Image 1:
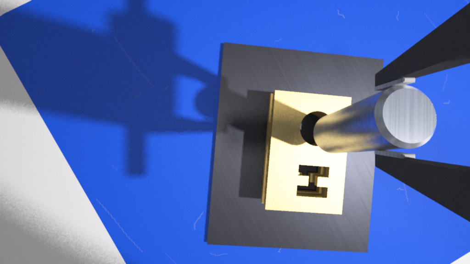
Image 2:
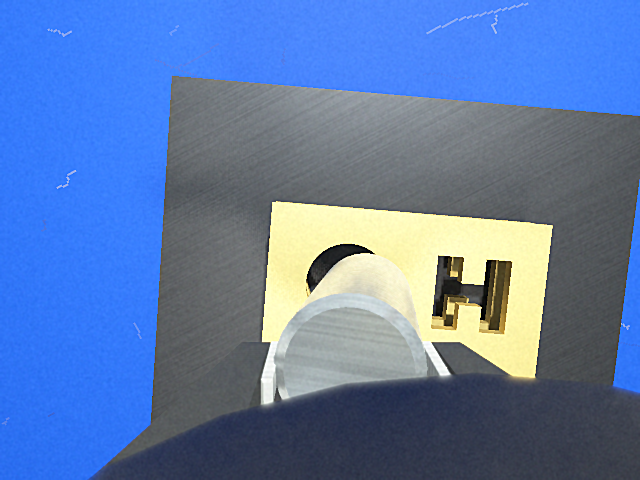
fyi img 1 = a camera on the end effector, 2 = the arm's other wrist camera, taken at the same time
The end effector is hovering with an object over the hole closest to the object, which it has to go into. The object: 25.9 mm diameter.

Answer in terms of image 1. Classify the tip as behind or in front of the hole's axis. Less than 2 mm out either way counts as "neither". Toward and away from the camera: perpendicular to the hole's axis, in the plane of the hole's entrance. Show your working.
Tip at [330, 134], hole at [317, 128]
Gap along the axis ≈ 22.7 mm
Pushed straight in, it lands at [317, 133]
Its miss has a component of 0.1 px away from the viewer
Scale that way ≈ 1.27 px/mm
Offset = 0.1 / 1.27 = 0.1 mm
Final answer: neither
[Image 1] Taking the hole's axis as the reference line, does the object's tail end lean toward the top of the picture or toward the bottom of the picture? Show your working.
Tip at [330, 134]
50 mm back along its center line: [380, 122]
If it were straight, that would be at [381, 136]
The difference has a component of 14.0 px toward the top of the picture
At about 2.16 px/mm, that's 14.0 / 2.16 = 6.5 mm
Its tail end leans asin(6.5 / 50) = 7° that way, so its tip points toward the bottom of the picture
Final answer: up
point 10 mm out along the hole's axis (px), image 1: [322, 128]
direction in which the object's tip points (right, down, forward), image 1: [-0.06, 0.12, 0.99]
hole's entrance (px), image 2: [347, 284]
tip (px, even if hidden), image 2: [365, 297]
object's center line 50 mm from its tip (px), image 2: [354, 344]
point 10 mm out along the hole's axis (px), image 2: [349, 290]
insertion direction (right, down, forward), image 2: [0.00, -0.08, 1.00]
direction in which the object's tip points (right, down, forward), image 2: [0.12, -0.08, 0.99]
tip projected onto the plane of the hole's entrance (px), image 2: [359, 284]
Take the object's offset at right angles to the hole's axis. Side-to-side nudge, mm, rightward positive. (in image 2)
-3.9 mm
